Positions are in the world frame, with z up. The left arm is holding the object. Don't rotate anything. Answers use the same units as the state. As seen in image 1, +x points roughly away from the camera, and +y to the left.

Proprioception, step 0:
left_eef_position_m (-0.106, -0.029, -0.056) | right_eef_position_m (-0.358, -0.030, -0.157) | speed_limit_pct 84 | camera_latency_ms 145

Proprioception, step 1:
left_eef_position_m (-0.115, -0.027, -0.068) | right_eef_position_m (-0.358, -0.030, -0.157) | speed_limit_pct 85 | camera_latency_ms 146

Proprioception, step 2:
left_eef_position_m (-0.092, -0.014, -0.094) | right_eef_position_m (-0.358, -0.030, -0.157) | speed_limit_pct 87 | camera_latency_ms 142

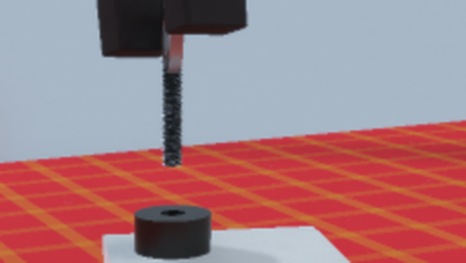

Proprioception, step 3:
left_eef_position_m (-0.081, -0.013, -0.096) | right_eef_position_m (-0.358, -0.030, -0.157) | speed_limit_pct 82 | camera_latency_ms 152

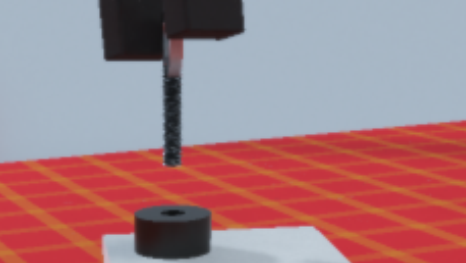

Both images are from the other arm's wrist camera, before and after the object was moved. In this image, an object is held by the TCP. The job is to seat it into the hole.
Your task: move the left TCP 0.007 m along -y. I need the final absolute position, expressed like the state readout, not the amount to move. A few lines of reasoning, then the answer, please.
Now at (-0.081, -0.013, -0.096)
Move by (0.000, -0.007, 0.000)
x: -0.081 + 0.000 = -0.081
y: -0.013 - 0.007 = -0.020
z: -0.096 + 0.000 = -0.096
So: (-0.081, -0.020, -0.096)
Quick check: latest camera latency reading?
152 ms
